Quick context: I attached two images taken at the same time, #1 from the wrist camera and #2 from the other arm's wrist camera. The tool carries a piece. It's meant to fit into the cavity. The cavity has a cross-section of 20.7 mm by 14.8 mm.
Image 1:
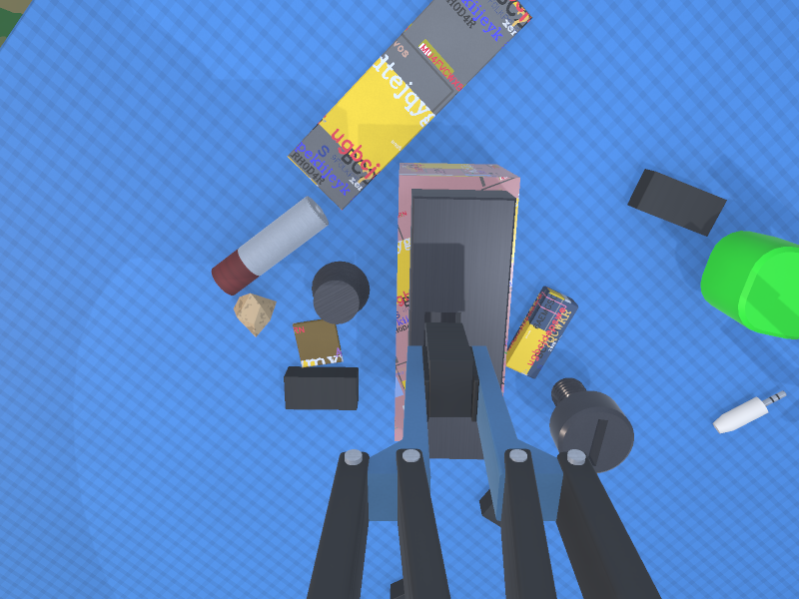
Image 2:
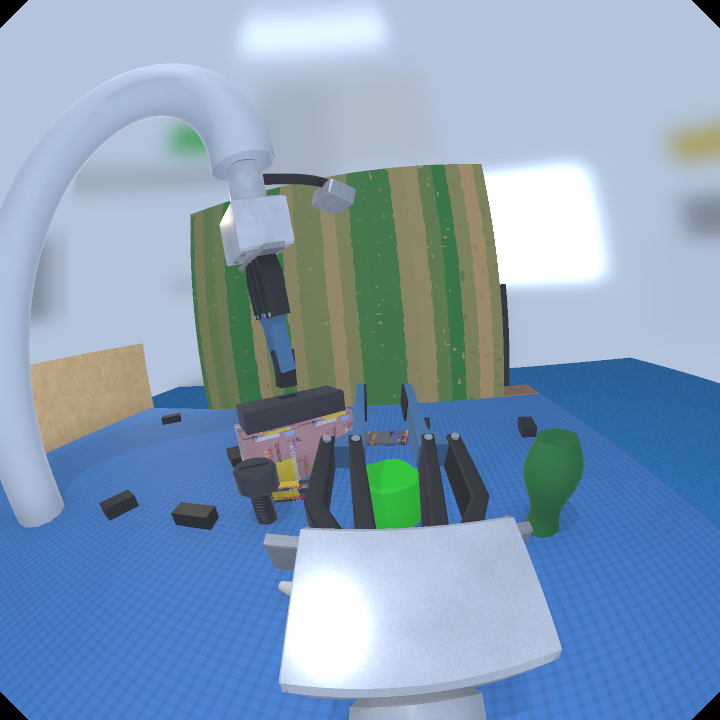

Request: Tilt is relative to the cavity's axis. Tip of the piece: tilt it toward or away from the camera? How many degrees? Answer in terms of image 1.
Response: Toward, 2.3°
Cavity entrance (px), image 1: (441, 336)
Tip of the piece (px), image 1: (443, 346)
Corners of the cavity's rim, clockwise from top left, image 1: (424, 312), (461, 312), (458, 359), (423, 359)
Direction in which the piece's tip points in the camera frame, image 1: [0.01, -0.26, 0.96]
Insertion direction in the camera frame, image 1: [0.00, -0.30, 0.95]
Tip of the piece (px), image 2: (286, 386)
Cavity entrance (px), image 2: (288, 396)
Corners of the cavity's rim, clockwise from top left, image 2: (277, 397), (294, 393), (298, 395), (281, 399)
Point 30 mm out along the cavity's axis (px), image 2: (284, 370)
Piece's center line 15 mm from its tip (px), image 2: (285, 372)
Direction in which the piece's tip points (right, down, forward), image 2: [0.06, 0.99, 0.12]
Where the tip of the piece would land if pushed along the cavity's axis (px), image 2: (288, 396)
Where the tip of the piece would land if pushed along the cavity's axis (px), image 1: (441, 335)
